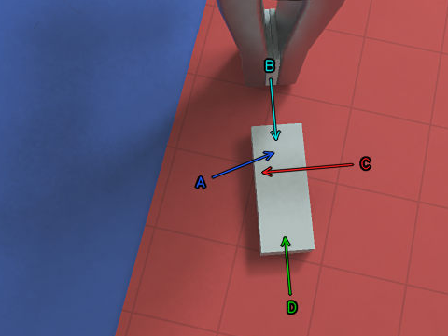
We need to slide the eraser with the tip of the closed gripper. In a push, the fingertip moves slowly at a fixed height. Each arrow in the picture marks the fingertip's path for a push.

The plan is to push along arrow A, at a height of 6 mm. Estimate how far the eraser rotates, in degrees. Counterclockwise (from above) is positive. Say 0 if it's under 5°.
-28

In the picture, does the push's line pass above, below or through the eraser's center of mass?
Above it

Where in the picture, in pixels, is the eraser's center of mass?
[281, 189]

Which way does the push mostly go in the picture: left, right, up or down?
right

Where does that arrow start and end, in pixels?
From [212, 177] to [272, 153]
